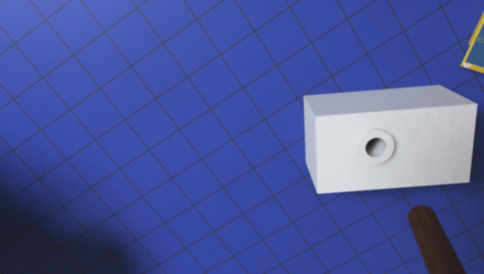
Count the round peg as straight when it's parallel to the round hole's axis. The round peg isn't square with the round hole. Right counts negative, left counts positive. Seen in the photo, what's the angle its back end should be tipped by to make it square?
-10°

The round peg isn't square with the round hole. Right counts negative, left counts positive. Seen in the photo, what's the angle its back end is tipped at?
10°

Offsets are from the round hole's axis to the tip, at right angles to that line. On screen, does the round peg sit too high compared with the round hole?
No

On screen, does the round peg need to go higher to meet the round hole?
Yes

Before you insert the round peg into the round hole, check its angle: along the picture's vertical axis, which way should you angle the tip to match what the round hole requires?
Up

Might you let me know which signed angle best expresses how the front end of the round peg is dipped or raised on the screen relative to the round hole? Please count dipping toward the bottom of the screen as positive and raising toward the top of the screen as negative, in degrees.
+2°

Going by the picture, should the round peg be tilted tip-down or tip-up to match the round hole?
tip-up
